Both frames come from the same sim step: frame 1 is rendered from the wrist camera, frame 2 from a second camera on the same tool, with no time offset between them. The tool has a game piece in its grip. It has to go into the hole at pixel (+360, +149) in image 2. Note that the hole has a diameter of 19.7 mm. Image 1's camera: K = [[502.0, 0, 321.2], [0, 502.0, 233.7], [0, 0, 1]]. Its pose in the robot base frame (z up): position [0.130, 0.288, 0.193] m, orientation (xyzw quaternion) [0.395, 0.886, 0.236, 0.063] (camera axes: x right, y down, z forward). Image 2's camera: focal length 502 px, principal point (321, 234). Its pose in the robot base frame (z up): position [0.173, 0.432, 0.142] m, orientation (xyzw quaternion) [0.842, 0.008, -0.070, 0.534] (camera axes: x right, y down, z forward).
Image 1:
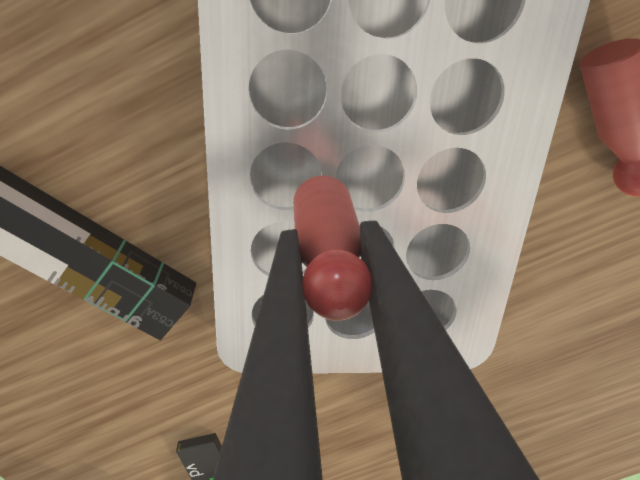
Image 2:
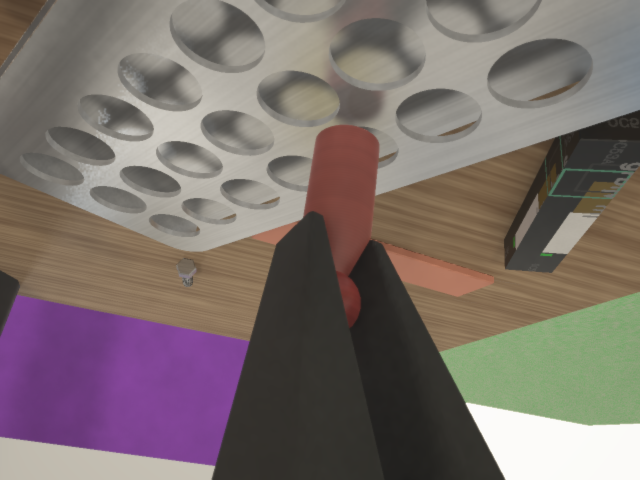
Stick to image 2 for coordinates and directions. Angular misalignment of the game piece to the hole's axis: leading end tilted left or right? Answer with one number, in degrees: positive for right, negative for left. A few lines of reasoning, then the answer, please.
Leading end at (347, 143)
20 mm back along its center line: (338, 217)
If it were straight, that would be at (338, 217)
The difference has a component of 0.0 px right
At about 4.47 px/mm, that's 0.0 / 4.47 = 0.0 mm
Its tail end leans asin(0.0 / 20) = 0° that way
=> 0
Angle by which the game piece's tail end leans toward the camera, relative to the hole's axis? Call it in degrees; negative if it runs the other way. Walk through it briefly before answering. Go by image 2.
If it were straight, the game piece would be seen about 55° from end-on
It's seen about 55° from end-on
Its tail end leans 55 - 55 = 0°
=> 0
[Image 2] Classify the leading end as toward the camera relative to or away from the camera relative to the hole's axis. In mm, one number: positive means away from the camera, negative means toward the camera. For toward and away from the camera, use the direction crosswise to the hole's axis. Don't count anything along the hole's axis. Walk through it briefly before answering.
Image 2: leading end at (347, 143), hole at (360, 149)
Image 1: leading end at (322, 201), hole at (286, 177)
Let g be the gap along the axis, d the offset away from image 2's camera, and s the offset to the right in image 2
s ≈ -3.5 mm
In image 2 it looks -1.1 mm out along the axis: 0.82 g + 0.57 d + 0.01 s = -1.1
In image 1 it looks 6.7 mm out along the axis: 0.37 g - 0.68 d + 0.64 s = 6.7
Solving: g = 5.7 mm, d = -10.1 mm
=> -10.1
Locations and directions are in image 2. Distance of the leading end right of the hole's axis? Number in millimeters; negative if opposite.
-3.5
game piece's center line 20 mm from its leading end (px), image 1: (328, 237)
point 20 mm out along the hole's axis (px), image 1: (287, 208)
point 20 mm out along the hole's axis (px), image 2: (353, 216)
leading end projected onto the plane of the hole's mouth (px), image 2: (350, 124)
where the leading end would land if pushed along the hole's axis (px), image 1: (320, 193)
